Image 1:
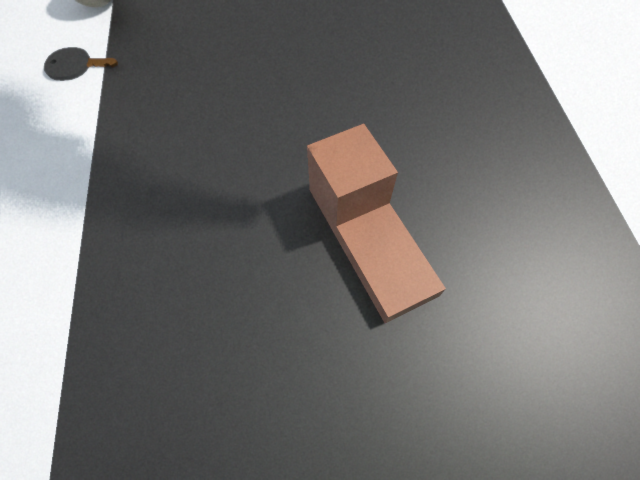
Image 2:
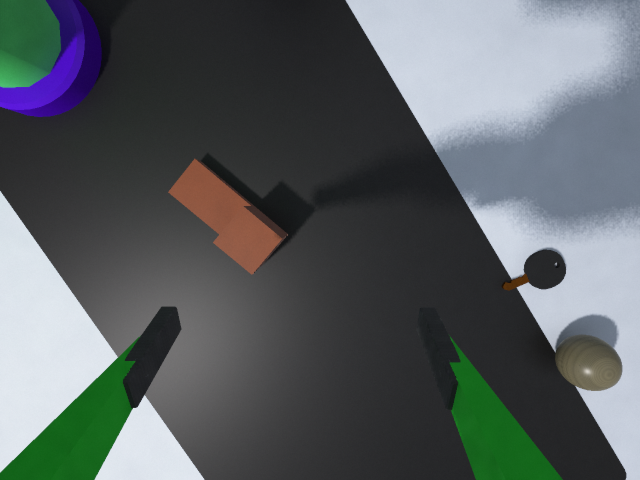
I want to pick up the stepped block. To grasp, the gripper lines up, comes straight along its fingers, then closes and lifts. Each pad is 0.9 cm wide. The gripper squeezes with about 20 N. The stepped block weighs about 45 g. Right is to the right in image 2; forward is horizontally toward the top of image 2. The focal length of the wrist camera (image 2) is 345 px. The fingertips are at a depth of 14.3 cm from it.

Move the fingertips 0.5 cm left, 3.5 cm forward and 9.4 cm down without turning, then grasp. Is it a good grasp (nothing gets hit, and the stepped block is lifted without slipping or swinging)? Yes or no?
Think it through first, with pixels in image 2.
Open fingertips: [228, 223] and [373, 223]
Their height above the table: 1.4 cm
Way in: a finger hits the stepped block at [217, 246].
Answer: No

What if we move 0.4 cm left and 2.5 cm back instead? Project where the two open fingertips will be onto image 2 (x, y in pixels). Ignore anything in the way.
[172, 376] and [406, 377]

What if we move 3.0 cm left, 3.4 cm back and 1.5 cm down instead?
[131, 379] and [343, 380]

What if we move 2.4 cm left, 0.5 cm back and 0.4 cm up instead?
[118, 332] and [361, 333]

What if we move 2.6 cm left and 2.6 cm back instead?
[119, 377] and [353, 378]

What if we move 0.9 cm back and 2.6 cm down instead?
[201, 320] and [402, 321]

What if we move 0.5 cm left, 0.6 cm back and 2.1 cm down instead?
[189, 316] and [395, 316]

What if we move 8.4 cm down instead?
[232, 277] and [382, 278]

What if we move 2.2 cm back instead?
[181, 369] and [416, 370]
